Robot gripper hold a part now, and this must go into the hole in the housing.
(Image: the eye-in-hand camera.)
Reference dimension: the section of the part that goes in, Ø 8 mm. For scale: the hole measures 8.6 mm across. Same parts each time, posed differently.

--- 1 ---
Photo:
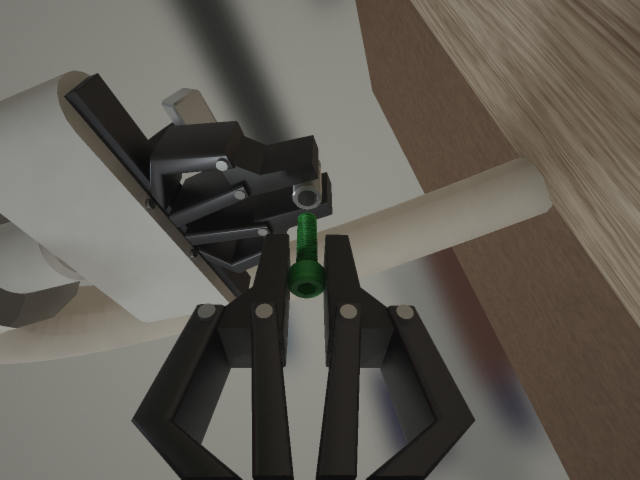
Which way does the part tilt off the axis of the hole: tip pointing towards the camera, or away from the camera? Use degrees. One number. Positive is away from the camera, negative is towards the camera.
-0.4
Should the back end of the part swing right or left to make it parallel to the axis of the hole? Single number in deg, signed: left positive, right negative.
0.2

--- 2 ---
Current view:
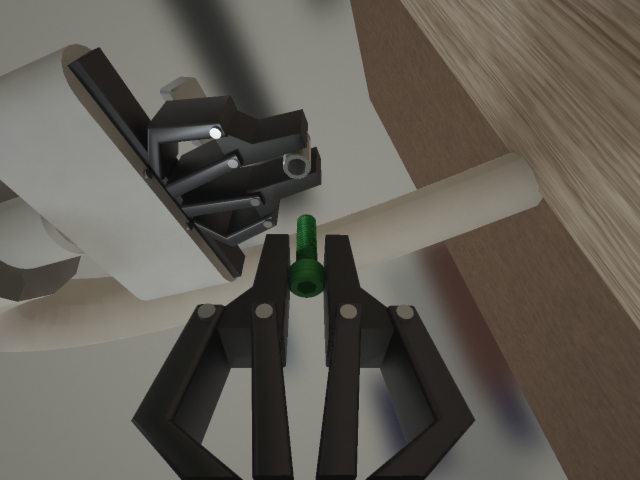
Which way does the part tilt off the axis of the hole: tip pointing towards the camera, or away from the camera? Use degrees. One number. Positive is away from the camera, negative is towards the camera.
1.1
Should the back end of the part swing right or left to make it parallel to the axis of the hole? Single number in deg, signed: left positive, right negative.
0.3

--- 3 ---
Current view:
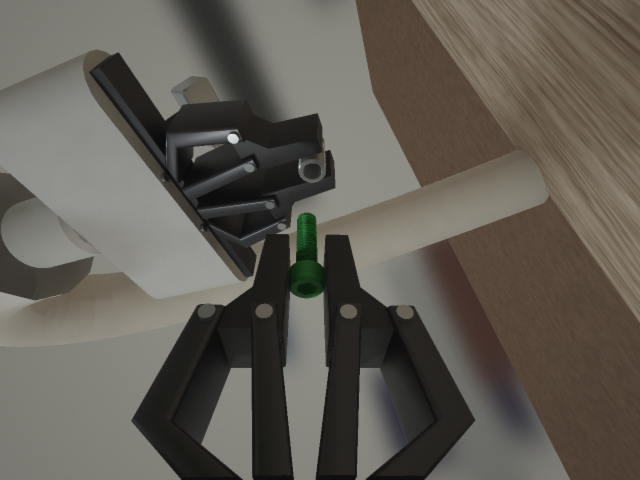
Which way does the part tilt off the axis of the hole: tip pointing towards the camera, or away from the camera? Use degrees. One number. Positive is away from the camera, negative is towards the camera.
-0.7
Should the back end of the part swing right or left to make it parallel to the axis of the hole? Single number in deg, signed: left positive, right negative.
0.5
